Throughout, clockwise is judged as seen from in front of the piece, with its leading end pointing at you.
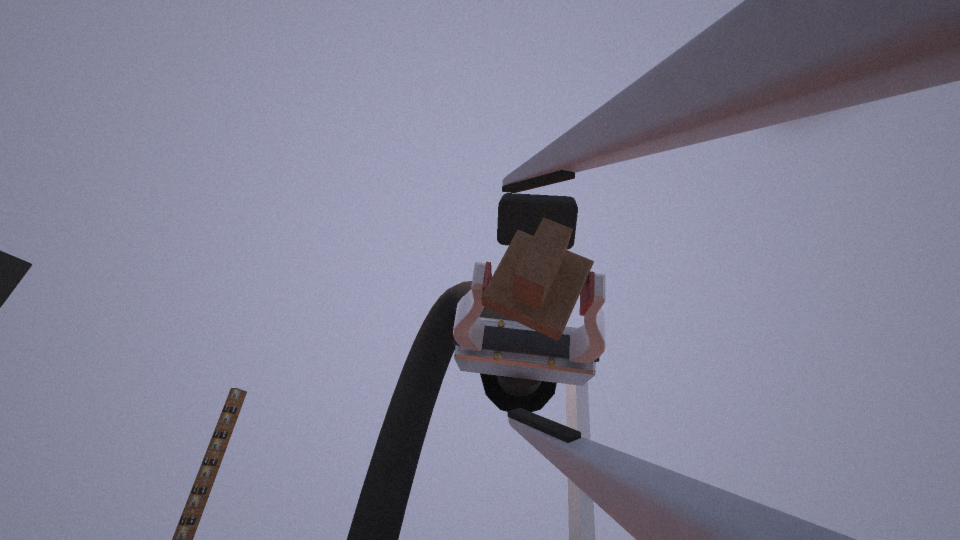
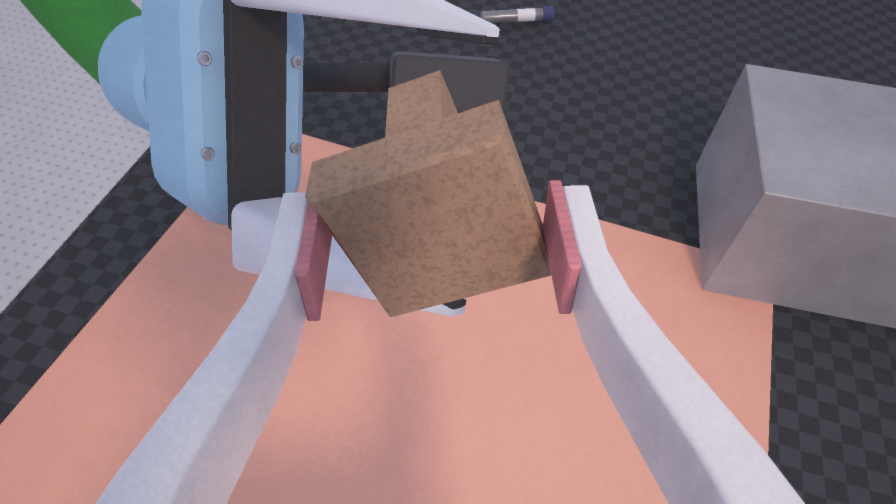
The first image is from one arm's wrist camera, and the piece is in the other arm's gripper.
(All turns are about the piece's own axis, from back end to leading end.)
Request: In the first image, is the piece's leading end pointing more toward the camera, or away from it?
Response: Toward
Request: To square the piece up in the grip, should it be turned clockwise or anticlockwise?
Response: Anticlockwise
